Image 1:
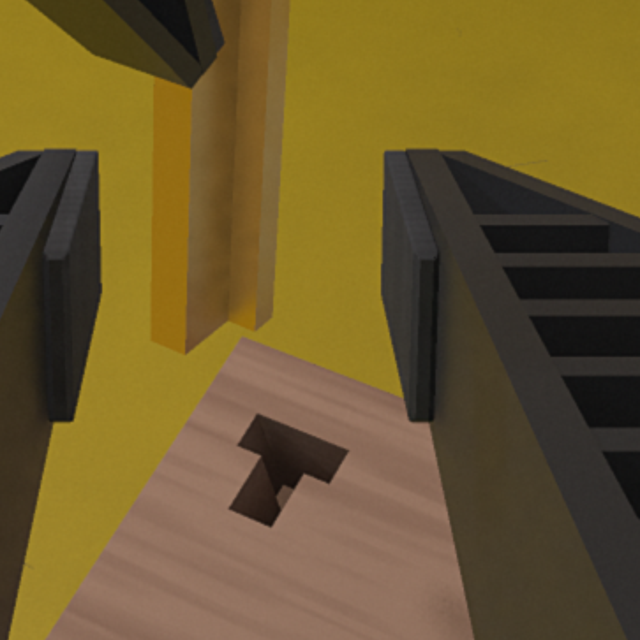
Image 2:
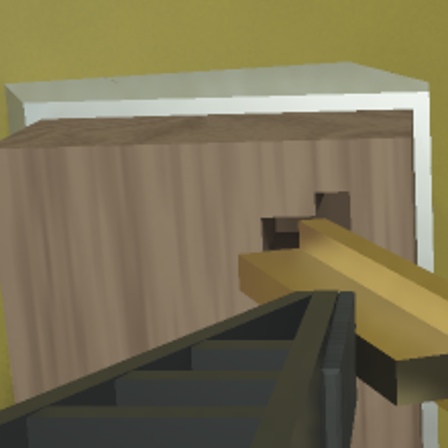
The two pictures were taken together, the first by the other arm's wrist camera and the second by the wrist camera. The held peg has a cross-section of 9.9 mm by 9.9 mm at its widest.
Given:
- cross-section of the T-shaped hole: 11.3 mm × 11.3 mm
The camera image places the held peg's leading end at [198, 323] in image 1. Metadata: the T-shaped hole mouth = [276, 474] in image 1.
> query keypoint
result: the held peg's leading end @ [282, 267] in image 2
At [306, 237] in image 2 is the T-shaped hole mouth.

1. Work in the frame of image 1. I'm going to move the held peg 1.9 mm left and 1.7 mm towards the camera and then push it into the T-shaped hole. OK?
Not yet. That move goes the wrong way. Swing the held peg's back end 18.3° left and 16.8° towards the camera, pivoting on its tip. Shift the held peg 1.9 mm right and 1.7 mm towards the camera. Then slide it straight in.

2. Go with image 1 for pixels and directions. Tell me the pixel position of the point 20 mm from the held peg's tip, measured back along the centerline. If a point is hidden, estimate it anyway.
[204, 134]

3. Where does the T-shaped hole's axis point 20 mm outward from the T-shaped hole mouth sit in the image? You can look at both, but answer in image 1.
[238, 370]

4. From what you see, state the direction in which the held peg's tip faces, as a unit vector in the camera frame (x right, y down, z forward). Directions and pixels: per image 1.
[-0.04, 0.85, 0.53]

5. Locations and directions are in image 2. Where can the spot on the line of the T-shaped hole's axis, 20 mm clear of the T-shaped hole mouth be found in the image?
[292, 275]

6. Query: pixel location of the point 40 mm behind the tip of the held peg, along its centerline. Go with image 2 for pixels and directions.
[441, 369]

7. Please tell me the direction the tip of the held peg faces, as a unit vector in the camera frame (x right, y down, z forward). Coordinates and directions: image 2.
[-0.42, -0.27, 0.87]

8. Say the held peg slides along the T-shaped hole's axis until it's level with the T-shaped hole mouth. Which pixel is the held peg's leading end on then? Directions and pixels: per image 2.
[303, 216]

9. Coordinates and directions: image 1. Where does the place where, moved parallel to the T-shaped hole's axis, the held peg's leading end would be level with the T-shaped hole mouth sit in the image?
[254, 467]

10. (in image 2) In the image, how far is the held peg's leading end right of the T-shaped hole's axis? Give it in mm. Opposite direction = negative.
-0.3
